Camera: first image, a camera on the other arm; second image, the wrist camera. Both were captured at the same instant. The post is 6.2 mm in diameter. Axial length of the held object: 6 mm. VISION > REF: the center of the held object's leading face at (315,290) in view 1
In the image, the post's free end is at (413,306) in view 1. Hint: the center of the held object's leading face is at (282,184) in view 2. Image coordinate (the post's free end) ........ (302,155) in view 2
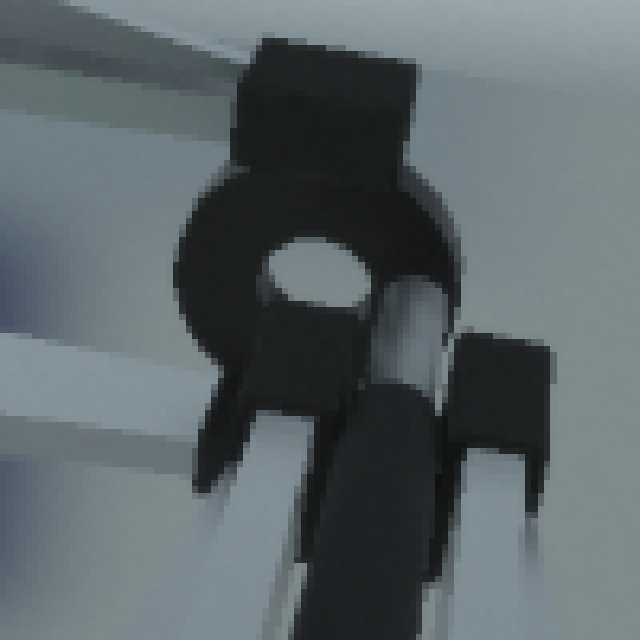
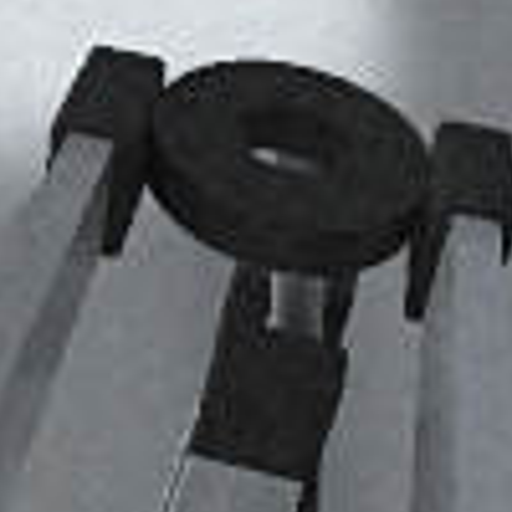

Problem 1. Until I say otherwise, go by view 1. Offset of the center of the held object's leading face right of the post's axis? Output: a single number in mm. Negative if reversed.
-9.6
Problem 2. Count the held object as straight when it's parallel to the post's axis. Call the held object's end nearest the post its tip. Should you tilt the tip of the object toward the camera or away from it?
toward
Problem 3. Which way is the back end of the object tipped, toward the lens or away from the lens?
Toward the lens
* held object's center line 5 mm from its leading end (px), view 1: (322,266)
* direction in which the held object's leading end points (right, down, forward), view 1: [-0.09, 0.50, -0.86]
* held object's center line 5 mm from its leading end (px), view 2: (293,144)
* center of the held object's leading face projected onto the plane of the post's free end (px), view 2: (281,206)
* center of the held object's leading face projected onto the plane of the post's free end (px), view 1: (312,299)
